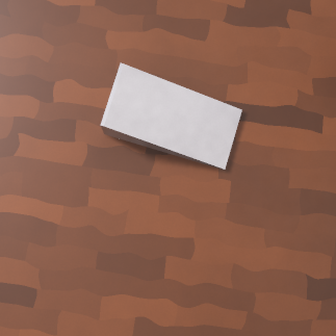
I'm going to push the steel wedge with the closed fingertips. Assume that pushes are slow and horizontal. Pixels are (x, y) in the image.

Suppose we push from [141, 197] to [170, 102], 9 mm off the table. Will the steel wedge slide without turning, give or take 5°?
No
